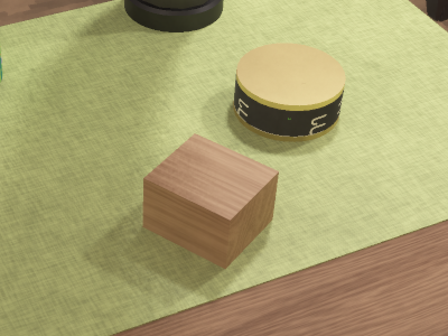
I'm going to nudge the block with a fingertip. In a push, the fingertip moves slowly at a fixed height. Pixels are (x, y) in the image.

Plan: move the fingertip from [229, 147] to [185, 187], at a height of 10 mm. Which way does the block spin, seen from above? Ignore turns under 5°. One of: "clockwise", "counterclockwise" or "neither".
counterclockwise
